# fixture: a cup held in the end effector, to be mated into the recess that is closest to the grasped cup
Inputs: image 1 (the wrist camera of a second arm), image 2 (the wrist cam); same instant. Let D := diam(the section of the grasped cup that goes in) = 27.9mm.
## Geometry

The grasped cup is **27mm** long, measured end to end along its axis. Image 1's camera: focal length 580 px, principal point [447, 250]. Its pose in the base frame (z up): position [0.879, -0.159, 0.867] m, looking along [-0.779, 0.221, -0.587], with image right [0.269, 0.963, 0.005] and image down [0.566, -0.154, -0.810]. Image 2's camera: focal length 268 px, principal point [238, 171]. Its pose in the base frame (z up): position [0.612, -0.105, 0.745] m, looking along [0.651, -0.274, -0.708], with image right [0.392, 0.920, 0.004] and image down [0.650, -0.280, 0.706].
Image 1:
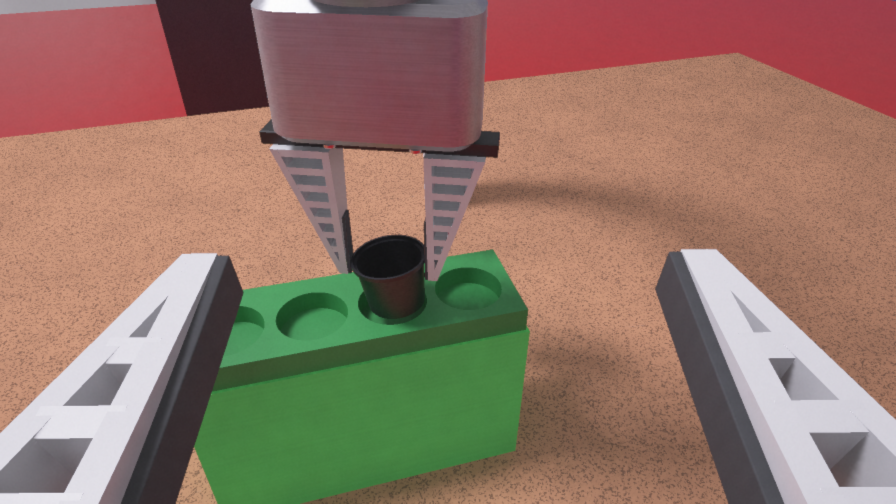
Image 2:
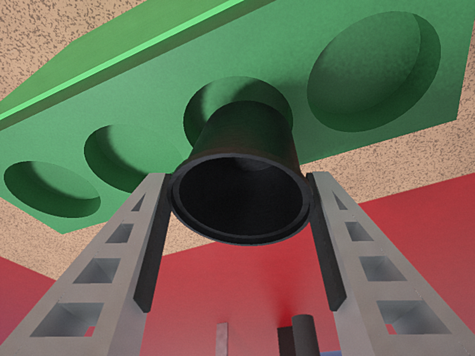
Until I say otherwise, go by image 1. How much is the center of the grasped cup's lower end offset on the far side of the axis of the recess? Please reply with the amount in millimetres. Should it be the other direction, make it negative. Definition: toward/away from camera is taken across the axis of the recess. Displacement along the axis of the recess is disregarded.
-3.0
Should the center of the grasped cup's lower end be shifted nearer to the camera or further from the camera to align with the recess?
further
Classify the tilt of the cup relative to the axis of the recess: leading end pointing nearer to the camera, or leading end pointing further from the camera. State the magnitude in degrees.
nearer, 1.4 deg
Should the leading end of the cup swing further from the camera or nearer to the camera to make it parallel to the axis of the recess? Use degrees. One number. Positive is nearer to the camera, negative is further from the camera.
-1.4
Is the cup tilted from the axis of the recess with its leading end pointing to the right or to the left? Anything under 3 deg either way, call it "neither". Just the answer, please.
right
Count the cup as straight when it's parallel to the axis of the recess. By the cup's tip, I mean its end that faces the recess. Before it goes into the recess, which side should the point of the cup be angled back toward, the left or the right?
It should be angled back toward the left.
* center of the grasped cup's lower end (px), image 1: [397, 300]
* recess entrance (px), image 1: [392, 301]
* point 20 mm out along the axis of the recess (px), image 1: [390, 269]
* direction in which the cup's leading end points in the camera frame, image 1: [0.10, 0.81, 0.57]
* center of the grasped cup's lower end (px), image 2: [247, 139]
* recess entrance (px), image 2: [238, 128]
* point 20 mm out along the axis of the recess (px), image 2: [238, 172]
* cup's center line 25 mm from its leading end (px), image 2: [239, 201]
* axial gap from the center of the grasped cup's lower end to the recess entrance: 3.0 mm
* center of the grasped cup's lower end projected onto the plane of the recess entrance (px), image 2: [247, 134]
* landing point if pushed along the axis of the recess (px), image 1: [397, 304]
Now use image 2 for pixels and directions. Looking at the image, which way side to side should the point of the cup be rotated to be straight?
Left
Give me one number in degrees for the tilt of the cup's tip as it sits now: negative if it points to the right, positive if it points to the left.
-6.2°
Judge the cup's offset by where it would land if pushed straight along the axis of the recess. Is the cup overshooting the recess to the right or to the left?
right
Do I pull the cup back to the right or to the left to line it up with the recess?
left
